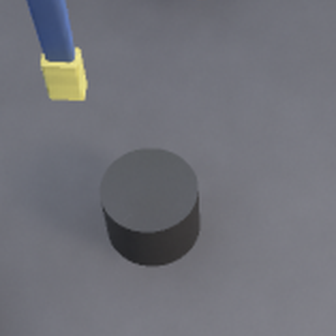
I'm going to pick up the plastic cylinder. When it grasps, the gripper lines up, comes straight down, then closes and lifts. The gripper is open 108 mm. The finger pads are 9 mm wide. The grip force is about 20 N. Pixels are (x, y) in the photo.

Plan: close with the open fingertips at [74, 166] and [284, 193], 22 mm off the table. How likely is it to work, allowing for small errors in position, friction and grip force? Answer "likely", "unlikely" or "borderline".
borderline
